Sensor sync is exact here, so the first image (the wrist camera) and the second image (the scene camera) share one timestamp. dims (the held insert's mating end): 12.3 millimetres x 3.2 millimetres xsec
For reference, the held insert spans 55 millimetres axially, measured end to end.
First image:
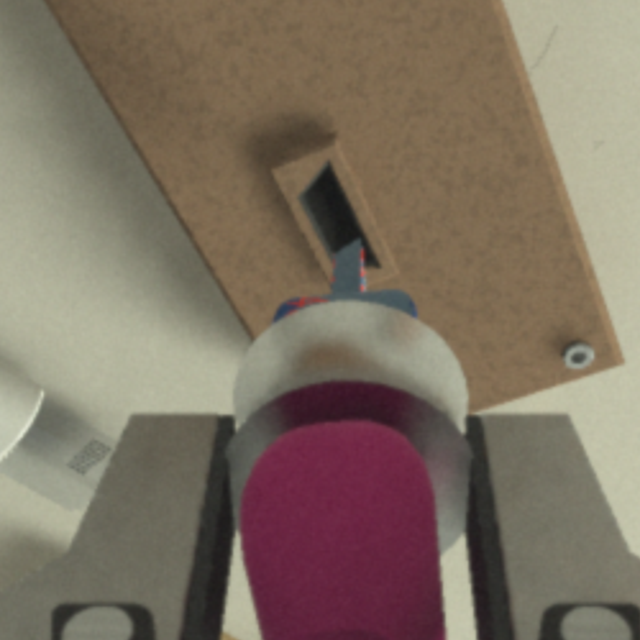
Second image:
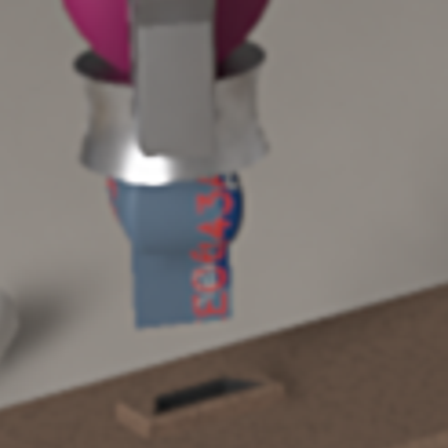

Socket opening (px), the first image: [335, 223]
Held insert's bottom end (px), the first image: [351, 285]
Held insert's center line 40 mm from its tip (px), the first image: [349, 541]
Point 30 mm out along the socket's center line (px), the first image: [336, 382]
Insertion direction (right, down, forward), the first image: [-0.02, -0.63, 0.78]
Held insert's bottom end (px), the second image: [181, 320]
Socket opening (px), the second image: [199, 393]
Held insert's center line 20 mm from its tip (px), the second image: [174, 167]
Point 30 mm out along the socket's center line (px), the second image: [180, 168]
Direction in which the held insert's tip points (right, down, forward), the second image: [0.06, 0.93, 0.37]
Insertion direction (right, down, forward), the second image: [0.09, 0.92, 0.39]
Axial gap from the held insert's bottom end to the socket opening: 10.8 mm
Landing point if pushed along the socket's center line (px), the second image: [188, 399]
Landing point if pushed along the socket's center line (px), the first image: [350, 235]
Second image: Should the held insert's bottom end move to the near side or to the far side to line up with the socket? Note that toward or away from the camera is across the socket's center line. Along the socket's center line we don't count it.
Far side
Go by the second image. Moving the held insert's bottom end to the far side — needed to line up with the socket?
Yes
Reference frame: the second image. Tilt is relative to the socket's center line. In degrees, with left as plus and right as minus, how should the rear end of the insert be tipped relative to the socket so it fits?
+2°
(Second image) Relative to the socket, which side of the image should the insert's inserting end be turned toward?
Right
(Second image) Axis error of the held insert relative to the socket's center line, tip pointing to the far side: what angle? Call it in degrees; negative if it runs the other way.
-1
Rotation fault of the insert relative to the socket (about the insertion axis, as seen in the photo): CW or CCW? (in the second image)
CW
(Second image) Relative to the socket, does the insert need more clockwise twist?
No.
